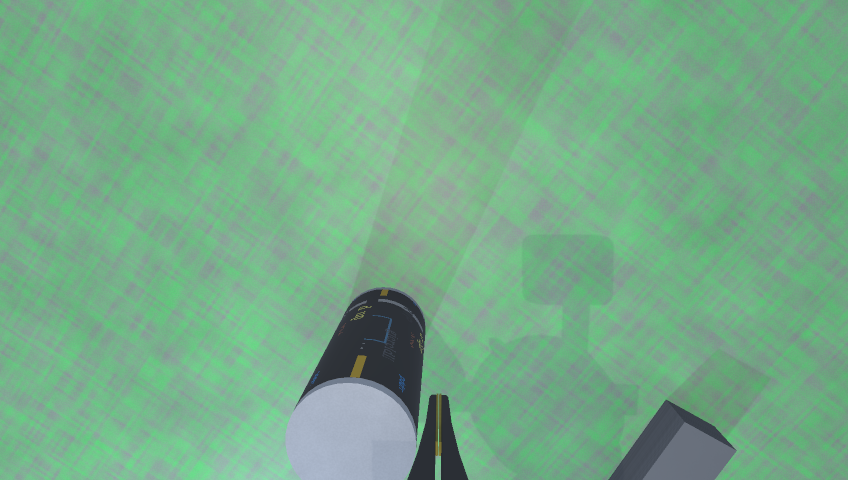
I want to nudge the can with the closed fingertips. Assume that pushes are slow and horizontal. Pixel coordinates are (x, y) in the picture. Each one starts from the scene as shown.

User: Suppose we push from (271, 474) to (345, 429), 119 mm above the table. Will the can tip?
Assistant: Yes

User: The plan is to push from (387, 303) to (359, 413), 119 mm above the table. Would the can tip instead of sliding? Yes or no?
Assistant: Yes
